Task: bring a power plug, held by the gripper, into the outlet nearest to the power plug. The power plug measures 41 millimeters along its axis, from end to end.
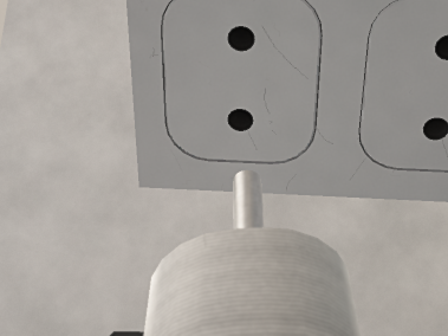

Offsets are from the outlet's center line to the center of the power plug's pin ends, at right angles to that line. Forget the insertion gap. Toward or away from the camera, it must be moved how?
Toward the camera

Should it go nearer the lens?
Yes

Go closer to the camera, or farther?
Closer.

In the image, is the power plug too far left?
No

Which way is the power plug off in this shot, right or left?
It's off to the right.

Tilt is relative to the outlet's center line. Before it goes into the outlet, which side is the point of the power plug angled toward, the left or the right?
It's angled toward the left.

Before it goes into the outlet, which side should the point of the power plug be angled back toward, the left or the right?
It should be angled back toward the right.

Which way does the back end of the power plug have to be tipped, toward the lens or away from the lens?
Toward the lens

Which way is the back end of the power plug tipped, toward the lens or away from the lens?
Away from the lens

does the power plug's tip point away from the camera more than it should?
no

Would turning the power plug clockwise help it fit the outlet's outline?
Yes.

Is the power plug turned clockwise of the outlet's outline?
No.

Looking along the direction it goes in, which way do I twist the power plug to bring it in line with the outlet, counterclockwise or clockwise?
Twist it 1.9° clockwise.
